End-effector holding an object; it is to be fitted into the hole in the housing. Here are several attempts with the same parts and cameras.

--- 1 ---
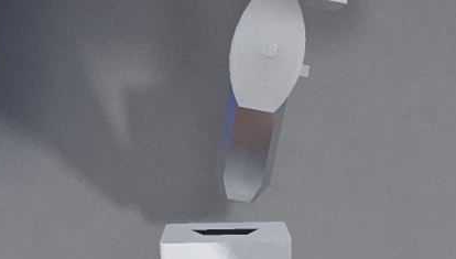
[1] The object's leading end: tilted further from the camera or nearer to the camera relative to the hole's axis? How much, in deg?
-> 0.0°
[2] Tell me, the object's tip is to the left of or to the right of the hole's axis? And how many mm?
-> Right, 2.3 mm
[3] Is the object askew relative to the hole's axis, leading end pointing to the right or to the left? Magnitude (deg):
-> Left, 11.5°

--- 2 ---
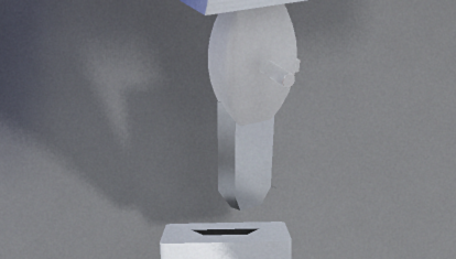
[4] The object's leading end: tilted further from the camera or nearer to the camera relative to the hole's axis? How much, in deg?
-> Further, 19.8°
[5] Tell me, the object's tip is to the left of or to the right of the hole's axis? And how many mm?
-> Right, 3.9 mm
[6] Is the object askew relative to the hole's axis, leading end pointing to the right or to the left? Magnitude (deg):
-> Left, 1.3°

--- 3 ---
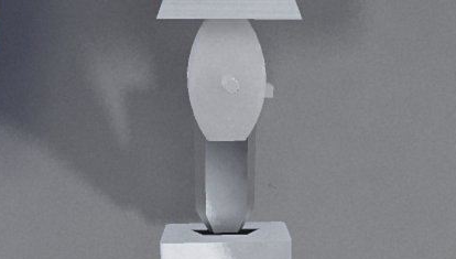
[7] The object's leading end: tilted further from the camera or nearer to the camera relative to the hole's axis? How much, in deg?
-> Further, 5.3°
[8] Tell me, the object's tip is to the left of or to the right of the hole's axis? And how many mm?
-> 0.0 mm
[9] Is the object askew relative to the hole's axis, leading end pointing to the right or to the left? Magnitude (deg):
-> Left, 1.3°

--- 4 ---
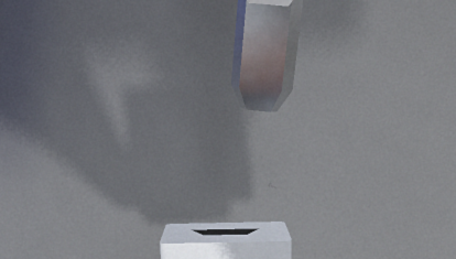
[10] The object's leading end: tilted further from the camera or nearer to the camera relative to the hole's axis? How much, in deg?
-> Further, 3.8°
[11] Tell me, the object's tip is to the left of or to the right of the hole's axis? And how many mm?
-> Right, 5.6 mm
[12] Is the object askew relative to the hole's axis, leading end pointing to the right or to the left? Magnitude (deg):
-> Left, 5.8°

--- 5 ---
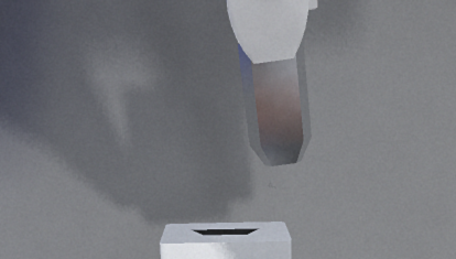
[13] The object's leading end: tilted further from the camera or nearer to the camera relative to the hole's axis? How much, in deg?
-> Further, 0.6°
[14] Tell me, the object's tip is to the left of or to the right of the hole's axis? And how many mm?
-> Right, 9.4 mm
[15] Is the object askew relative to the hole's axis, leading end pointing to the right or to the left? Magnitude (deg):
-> Right, 6.4°
